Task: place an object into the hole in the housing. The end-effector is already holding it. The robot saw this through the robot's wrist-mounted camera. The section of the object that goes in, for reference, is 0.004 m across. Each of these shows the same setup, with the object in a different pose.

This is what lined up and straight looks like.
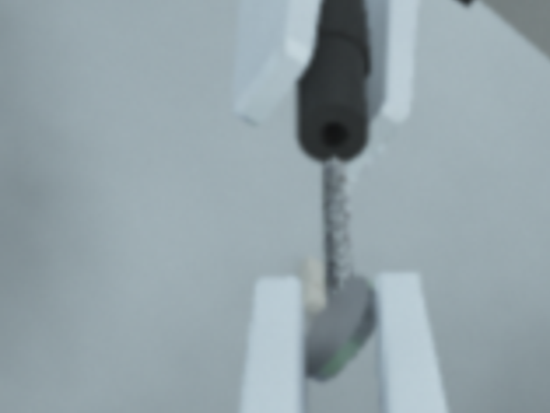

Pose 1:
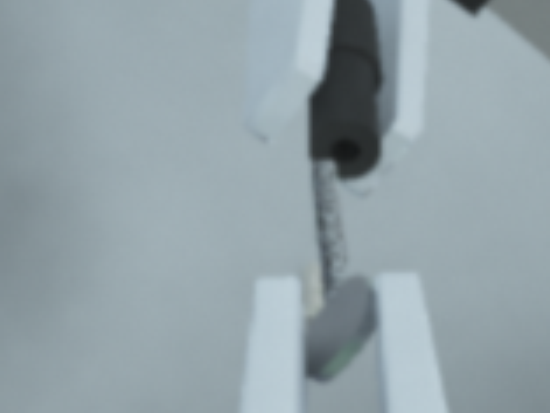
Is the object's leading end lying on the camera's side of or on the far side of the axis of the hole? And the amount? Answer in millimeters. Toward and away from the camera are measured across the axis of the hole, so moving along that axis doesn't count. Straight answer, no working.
2 mm to the camera's side
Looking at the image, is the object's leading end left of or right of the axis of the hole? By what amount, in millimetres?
4 mm left
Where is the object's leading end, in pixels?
(323, 170)

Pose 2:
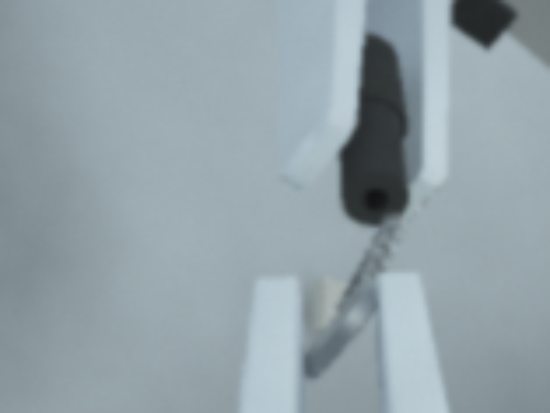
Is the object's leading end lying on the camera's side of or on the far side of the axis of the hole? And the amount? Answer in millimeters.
5 mm to the camera's side
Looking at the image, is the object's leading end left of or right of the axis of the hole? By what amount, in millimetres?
3 mm right
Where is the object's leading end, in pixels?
(393, 225)

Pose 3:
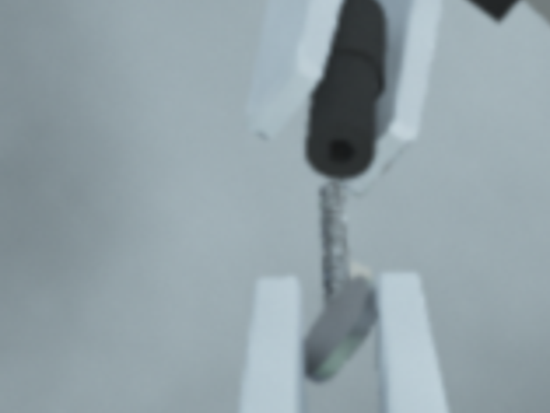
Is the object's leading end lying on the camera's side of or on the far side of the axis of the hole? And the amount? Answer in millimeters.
1 mm to the camera's side
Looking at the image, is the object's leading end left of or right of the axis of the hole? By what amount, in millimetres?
1 mm left
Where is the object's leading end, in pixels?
(331, 190)

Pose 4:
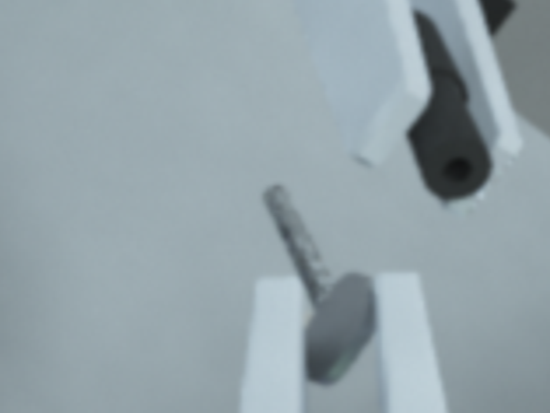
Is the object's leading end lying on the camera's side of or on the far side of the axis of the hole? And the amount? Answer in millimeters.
6 mm to the camera's side
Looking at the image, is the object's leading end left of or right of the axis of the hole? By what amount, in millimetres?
29 mm left
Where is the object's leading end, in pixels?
(274, 194)
